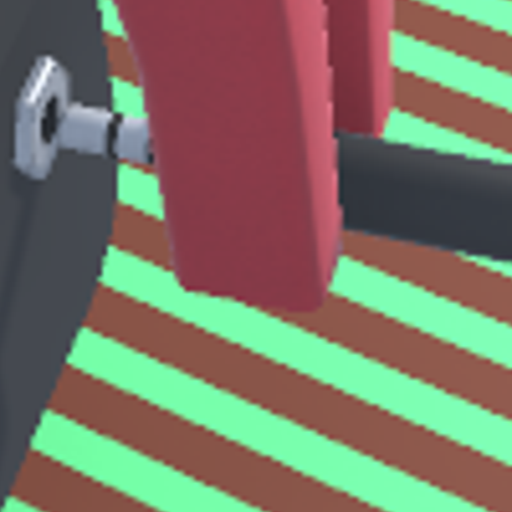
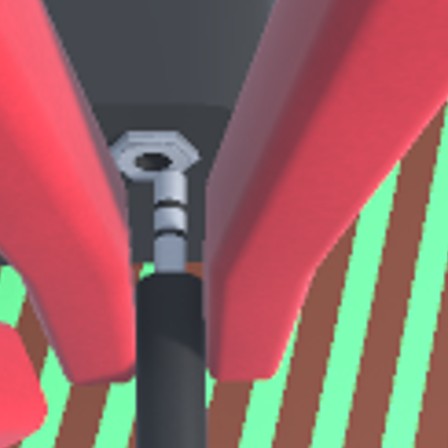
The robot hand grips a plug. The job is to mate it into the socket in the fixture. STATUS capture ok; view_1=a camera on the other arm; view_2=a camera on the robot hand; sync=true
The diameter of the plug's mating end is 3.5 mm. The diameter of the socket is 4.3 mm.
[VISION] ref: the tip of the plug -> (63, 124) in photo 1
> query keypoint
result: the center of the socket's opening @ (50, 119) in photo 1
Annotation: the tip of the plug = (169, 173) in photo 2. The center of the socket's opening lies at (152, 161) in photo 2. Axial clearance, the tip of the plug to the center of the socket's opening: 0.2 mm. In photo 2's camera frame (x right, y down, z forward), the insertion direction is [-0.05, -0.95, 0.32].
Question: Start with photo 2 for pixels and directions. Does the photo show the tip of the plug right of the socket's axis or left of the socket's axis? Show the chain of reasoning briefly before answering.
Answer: Tip at (169, 173), socket at (152, 161)
Gap along the axis ≈ 0.2 mm
Pushed straight in, it lands at (169, 172)
Its miss has a component of 16.1 px right
Scale that way ≈ 8.89 px/mm
Offset = 16.1 / 8.89 = 1.8 mm
=> right
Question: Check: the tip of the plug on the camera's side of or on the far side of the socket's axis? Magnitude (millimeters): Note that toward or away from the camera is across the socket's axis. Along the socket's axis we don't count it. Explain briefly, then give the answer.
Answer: Photo 2: tip at (169, 173), socket at (152, 161)
Photo 1: tip at (63, 124), socket at (50, 119)
Let g be the gap along the axis, d the offset away from photo 2's camera, and s the offset to the right in photo 2
s ≈ 1.8 mm
In photo 2 it looks 1.4 mm out along the axis: 0.86 g + 0.5 d = 1.4
In photo 1 it looks 0.2 mm across the axis (down is positive): 0.65 d - 0.76 s = 0.2
Solving: g = 0.2 mm, d = 2.4 mm
=> 2.4 mm to the far side
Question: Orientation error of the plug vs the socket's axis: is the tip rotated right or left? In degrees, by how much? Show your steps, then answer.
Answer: Tip at (169, 173)
30 mm back along its center line: (171, 421)
If it were straight, that would be at (177, 420)
The difference has a component of 5.9 px left
At about 9.41 px/mm, that's 5.9 / 9.41 = 0.6 mm
Its rear end leans asin(0.6 / 30) = 1° that way, so its tip points right
=> 1° right
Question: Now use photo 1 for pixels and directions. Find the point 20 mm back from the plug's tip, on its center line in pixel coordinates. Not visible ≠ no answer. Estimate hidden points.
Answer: (300, 172)
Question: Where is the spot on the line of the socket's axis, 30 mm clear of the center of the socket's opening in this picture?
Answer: (417, 185)
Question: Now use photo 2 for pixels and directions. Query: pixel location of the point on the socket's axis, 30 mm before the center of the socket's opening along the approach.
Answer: (159, 412)
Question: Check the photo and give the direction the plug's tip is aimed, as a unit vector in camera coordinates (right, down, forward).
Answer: [-0.03, -0.95, 0.32]
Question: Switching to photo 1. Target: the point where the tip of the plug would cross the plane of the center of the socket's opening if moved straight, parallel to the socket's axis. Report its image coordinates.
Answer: (61, 124)
